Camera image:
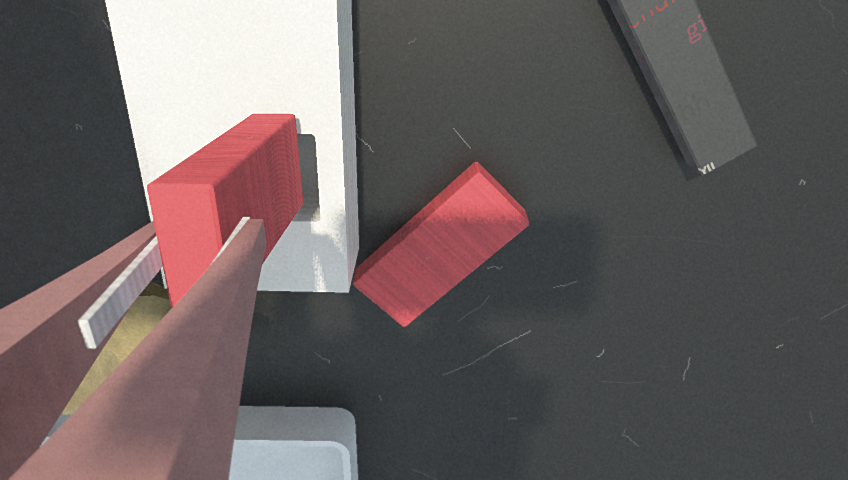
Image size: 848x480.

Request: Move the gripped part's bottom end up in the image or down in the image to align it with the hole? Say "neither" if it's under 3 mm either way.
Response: Down
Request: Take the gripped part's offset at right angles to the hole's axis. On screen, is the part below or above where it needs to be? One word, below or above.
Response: above
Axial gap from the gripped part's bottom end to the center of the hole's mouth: 3.3 mm
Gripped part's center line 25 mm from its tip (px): (244, 195)
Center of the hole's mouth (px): (295, 179)
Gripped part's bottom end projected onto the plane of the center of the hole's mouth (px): (281, 155)
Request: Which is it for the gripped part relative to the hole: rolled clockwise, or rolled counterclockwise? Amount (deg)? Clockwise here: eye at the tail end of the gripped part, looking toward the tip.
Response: 2° counterclockwise
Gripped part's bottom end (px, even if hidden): (278, 160)
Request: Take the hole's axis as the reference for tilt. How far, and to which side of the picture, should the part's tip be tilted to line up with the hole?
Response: 2° to the left
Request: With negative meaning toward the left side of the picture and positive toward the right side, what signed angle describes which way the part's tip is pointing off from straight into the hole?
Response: +2°
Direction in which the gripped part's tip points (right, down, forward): [0.04, -0.41, 0.91]
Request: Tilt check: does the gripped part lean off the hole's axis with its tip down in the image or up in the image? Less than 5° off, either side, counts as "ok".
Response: ok
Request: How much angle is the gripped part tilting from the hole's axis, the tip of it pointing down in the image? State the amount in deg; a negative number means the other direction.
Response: +3
